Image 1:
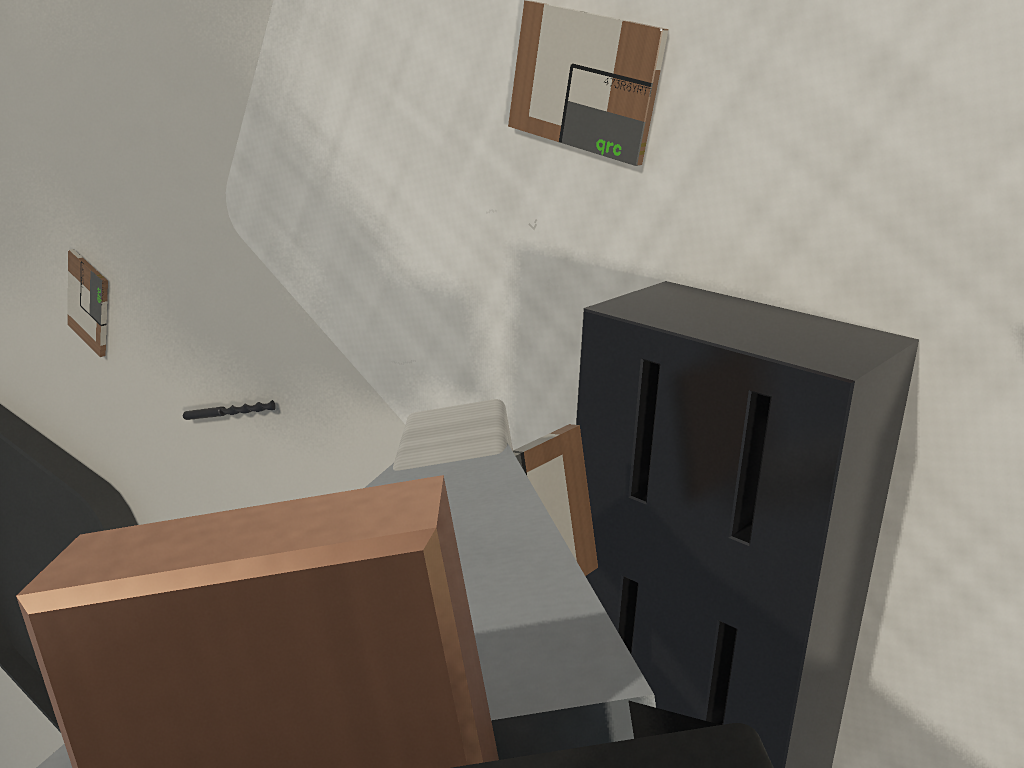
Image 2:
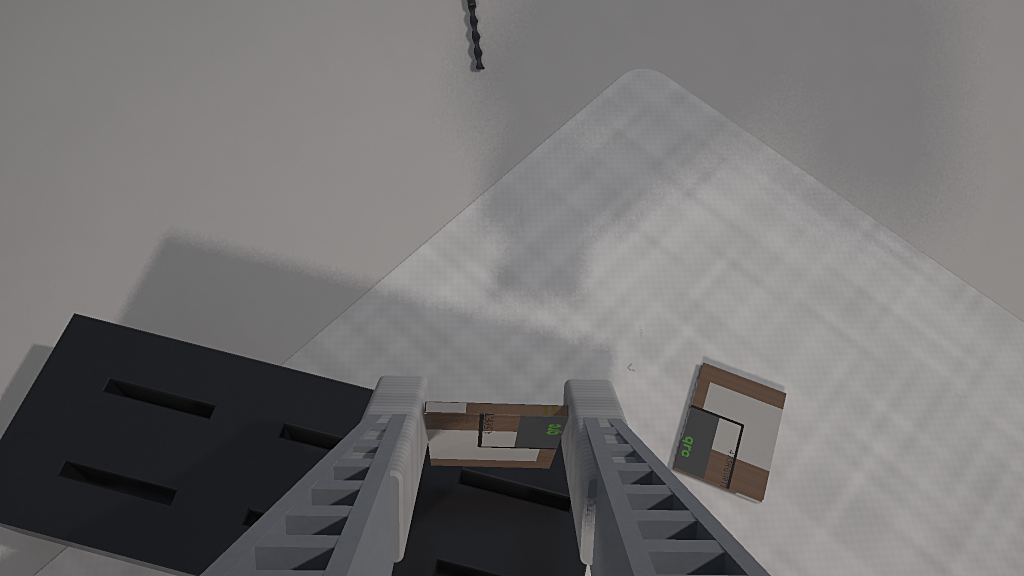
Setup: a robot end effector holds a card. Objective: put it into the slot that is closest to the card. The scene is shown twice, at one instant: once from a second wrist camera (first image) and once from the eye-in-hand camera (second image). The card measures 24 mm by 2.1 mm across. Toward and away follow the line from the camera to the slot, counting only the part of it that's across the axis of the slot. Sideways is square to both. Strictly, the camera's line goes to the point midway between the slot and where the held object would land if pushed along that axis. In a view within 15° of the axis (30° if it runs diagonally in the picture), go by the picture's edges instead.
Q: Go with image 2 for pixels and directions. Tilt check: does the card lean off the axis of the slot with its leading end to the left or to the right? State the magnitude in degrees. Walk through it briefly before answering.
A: Leading end at x=490, y=462
30 mm back along its center line: x=496, y=412
If it were straight, that would be at x=498, y=415
The difference has a component of 1.4 px to the left
At about 5.92 px/mm, that's 1.4 / 5.92 = 0.2 mm
Its back end leans asin(0.2 / 30) = 0° that way
Answer: 0°
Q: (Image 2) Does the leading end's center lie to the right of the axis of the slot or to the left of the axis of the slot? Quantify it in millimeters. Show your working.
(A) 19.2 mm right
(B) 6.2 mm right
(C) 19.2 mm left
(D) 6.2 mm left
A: Leading end at x=490, y=462, slot at x=515, y=490
Gap along the axis ≈ 14.9 mm
Pushed straight in, it lands at x=487, y=479
Its miss has a component of 27.8 px to the left
Scale that way ≈ 4.52 px/mm
Offset = 27.8 / 4.52 = 6.2 mm
Answer: D
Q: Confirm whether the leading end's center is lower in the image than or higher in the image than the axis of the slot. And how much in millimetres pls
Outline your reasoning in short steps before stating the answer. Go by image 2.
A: Leading end at x=490, y=462, slot at x=515, y=490
Gap along the axis ≈ 14.9 mm
Pushed straight in, it lands at x=487, y=479
Its miss has a component of 10.0 px toward the top of the picture
Scale that way ≈ 4.56 px/mm
Offset = 10.0 / 4.56 = 2.2 mm
Answer: 2.2 mm higher
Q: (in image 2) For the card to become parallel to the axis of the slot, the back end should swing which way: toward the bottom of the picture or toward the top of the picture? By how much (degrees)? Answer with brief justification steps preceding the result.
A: Leading end at x=490, y=462
30 mm back along its center line: x=496, y=412
If it were straight, that would be at x=498, y=415
The difference has a component of 2.8 px toward the top of the picture
At about 5.71 px/mm, that's 2.8 / 5.71 = 0.5 mm
Its back end leans asin(0.5 / 30) = 1° that way, so its leading end points toward the bottom of the picture
Answer: 1° down
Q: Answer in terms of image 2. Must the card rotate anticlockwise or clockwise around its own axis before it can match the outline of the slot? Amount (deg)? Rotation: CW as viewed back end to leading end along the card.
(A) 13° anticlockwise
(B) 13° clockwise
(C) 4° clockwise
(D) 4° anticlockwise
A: B
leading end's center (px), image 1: x=584, y=496
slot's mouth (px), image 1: x=643, y=433
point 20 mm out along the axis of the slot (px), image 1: x=571, y=471
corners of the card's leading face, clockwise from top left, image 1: x=570, y=423, x=580, y=424, x=598, y=566, x=588, y=564
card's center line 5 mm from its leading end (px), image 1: x=565, y=507
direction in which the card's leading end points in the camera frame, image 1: [0.66, -0.26, 0.70]
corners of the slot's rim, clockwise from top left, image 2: x=462, y=469, x=572, y=497, x=569, y=511, x=458, y=482
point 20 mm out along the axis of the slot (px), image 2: x=522, y=467
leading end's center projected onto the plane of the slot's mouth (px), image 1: x=636, y=466
